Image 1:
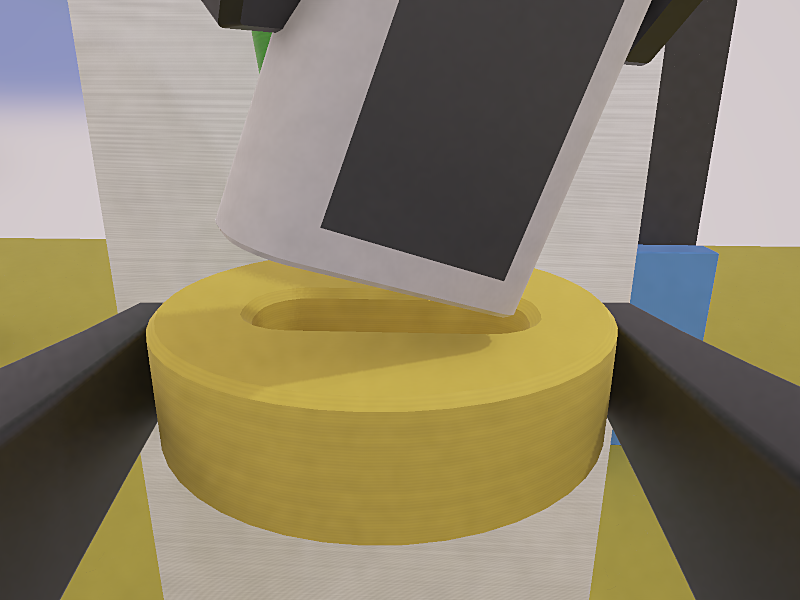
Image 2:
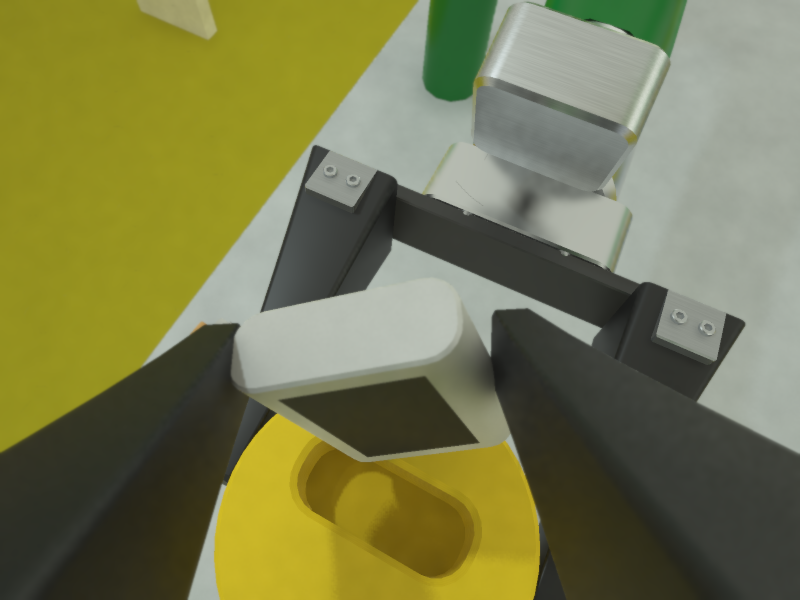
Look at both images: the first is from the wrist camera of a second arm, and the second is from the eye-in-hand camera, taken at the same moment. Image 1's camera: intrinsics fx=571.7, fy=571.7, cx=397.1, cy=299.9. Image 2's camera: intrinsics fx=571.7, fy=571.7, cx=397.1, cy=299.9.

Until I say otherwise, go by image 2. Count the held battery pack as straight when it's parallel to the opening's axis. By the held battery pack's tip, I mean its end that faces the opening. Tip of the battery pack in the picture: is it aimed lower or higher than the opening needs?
lower

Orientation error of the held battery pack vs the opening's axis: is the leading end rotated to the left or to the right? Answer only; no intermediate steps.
right

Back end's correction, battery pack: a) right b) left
a

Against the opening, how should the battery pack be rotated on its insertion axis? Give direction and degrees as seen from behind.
Clockwise 31°

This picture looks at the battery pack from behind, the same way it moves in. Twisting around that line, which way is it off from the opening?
Counterclockwise.

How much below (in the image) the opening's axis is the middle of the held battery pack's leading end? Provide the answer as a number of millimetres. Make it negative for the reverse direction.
-17.8

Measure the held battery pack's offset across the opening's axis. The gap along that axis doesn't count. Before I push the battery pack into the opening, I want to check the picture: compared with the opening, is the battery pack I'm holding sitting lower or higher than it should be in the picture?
higher

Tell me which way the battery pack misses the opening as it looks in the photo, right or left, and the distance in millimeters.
Right, 10.0 millimeters

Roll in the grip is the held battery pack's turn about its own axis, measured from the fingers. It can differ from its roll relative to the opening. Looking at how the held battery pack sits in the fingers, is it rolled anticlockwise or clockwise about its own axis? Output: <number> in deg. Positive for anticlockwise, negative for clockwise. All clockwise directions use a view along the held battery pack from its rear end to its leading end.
-1

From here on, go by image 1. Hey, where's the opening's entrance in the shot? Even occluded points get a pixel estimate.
[390, 308]

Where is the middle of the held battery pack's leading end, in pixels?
[378, 274]

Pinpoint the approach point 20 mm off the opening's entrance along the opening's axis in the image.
[390, 190]

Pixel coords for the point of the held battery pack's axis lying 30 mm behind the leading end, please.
[465, 44]

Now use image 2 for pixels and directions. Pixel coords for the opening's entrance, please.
[384, 504]

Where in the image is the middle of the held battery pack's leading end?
[426, 423]

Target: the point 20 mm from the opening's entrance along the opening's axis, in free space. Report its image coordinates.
[384, 496]

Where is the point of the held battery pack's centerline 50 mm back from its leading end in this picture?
[343, 340]

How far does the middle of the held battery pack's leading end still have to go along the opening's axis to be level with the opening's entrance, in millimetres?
11.5 mm

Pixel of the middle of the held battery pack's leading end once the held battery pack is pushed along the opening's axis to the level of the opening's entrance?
[423, 432]

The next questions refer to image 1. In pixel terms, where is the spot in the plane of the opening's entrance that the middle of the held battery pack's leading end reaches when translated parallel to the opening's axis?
[379, 355]
